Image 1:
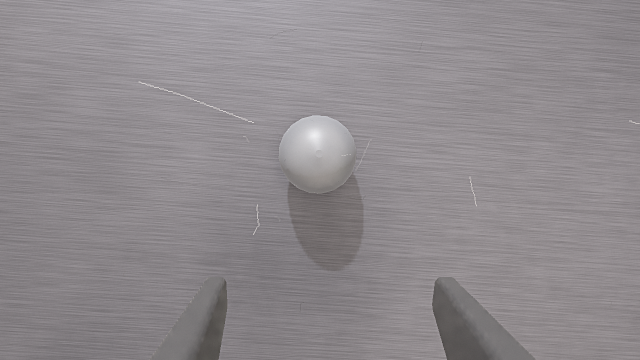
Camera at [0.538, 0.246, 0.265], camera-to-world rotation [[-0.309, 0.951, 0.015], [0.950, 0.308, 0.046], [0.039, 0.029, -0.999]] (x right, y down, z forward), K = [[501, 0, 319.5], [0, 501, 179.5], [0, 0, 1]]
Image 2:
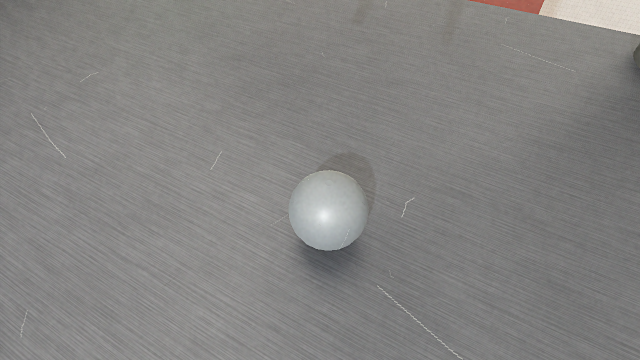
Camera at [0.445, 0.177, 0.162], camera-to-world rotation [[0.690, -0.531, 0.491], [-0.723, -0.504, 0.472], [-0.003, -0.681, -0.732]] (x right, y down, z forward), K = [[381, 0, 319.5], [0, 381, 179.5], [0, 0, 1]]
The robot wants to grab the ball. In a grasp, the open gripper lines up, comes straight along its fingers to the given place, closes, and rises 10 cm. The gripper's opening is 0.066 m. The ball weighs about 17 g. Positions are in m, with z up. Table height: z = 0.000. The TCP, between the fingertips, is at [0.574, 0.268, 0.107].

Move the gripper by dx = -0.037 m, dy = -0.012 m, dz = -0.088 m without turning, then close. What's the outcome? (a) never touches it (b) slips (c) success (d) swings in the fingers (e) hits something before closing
c

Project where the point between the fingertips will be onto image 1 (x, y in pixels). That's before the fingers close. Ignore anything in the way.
[319, 170]
